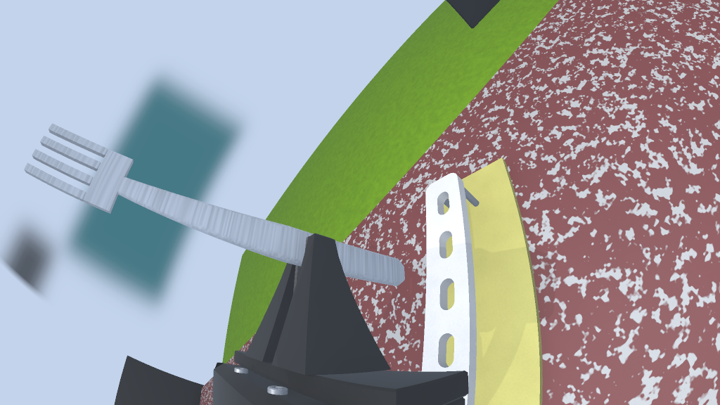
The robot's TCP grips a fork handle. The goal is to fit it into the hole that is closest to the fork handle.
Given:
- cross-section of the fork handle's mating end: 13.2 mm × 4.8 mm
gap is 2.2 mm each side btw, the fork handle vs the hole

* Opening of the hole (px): (447, 294)
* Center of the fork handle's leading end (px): (402, 273)
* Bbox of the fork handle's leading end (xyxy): [399, 265, 404, 281]
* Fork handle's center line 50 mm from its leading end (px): (308, 250)
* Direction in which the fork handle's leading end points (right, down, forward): [0.77, 0.33, 0.54]
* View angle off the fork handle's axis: 43°
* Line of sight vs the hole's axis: 37°
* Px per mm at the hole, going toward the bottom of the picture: 1.9
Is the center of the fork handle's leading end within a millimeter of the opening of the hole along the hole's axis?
No
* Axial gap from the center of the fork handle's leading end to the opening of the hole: 29 mm
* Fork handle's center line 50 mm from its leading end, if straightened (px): (312, 229)
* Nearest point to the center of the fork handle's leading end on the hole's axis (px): (411, 278)
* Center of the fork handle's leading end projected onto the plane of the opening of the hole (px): (438, 289)
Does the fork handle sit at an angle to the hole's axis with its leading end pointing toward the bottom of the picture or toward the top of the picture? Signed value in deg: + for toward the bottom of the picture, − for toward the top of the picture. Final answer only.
-8
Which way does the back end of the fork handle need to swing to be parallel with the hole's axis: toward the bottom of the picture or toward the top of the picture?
Up
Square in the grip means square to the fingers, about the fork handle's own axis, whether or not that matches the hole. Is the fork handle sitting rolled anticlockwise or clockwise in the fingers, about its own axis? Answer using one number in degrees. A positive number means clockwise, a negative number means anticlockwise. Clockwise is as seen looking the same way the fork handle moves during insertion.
0
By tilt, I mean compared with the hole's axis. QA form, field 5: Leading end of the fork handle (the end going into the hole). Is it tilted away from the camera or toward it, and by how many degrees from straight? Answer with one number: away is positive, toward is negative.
5°
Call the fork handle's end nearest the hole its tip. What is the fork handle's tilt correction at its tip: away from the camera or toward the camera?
The tip needs 5° toward the camera.
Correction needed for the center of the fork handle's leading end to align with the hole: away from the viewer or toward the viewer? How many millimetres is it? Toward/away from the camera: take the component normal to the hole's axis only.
Toward, 7 mm
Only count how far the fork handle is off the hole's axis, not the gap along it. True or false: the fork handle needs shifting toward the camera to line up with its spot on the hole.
True
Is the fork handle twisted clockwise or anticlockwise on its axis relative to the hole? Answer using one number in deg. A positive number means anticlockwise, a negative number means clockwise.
0
